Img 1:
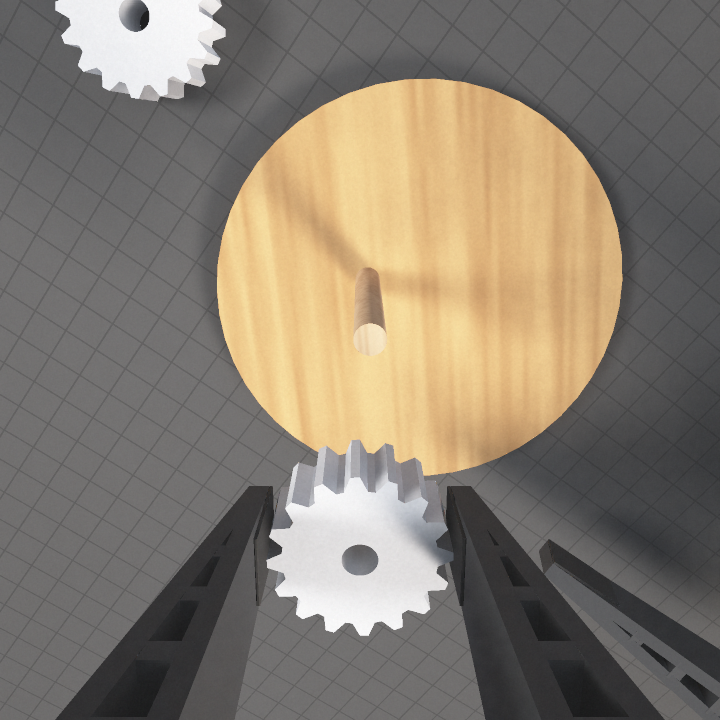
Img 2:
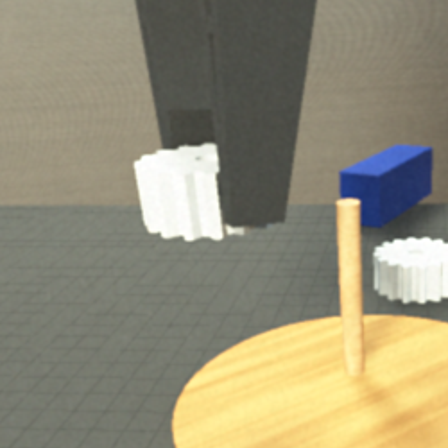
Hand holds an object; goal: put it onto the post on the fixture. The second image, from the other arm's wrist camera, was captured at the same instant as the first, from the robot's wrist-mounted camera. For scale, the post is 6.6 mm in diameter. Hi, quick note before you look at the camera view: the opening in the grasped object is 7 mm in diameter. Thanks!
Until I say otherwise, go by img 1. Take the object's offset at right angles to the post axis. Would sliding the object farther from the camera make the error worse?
Yes

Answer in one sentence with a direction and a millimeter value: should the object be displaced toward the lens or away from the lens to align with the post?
It should be displaced 38 mm toward the lens.

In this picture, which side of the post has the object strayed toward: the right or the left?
It has strayed toward the left.

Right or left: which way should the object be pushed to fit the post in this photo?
It should be pushed to the right.

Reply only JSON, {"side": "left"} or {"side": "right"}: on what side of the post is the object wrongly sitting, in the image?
{"side": "left"}
